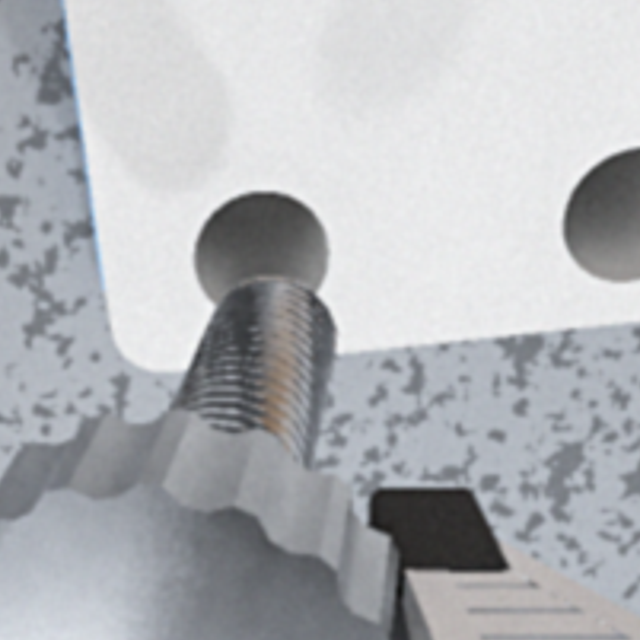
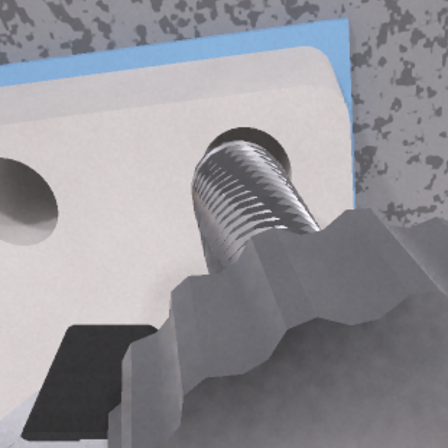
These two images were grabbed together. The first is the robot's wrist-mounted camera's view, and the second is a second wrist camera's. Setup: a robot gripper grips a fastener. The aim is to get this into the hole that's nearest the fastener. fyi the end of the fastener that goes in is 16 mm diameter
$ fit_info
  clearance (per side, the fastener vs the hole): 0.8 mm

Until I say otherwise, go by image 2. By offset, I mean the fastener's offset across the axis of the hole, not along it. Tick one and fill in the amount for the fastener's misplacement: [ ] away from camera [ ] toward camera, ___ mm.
Toward camera, 3.3 mm
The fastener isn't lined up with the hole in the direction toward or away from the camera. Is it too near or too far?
Too near
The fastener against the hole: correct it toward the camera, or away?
away
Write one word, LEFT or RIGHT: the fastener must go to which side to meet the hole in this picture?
RIGHT
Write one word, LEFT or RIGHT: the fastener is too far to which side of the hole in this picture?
LEFT
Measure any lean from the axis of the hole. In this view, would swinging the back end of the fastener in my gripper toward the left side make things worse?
No
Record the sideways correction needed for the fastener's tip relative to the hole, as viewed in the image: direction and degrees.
Right, 11.1°
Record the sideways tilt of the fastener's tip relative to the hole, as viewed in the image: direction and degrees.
Left, 11.1°
